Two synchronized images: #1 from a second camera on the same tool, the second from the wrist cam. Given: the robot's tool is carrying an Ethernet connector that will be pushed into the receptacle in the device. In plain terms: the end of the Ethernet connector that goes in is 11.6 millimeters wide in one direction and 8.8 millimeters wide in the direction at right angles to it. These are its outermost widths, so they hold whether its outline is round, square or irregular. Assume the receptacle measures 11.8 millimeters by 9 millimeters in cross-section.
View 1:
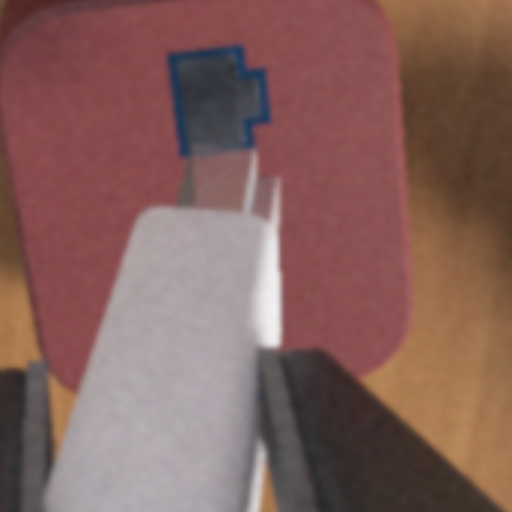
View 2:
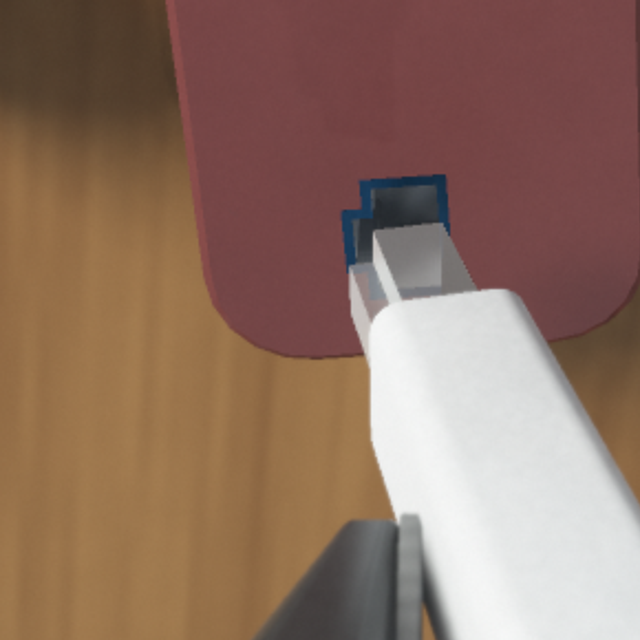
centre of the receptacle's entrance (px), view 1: (211, 102)
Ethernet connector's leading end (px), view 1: (226, 193)
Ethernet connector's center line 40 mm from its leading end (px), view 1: (165, 472)
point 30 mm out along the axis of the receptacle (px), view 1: (243, 254)
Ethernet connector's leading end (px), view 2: (407, 279)
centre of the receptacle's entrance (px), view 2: (407, 237)
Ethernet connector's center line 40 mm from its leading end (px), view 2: (540, 585)
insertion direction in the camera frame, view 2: [-0.02, -0.30, 0.95]
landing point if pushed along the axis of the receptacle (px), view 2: (407, 210)
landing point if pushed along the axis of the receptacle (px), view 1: (212, 126)
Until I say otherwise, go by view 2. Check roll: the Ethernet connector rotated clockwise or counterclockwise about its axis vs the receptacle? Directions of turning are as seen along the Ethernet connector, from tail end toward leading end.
clockwise
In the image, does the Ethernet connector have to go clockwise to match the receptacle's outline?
No.
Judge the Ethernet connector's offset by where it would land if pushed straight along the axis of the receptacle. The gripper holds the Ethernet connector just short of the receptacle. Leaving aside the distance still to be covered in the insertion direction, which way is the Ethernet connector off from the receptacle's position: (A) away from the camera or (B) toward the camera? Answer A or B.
B
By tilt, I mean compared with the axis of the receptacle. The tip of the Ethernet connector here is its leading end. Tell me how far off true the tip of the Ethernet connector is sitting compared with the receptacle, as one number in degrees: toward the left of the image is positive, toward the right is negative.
13°
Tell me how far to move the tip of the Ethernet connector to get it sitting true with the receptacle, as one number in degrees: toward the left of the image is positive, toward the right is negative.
-13°
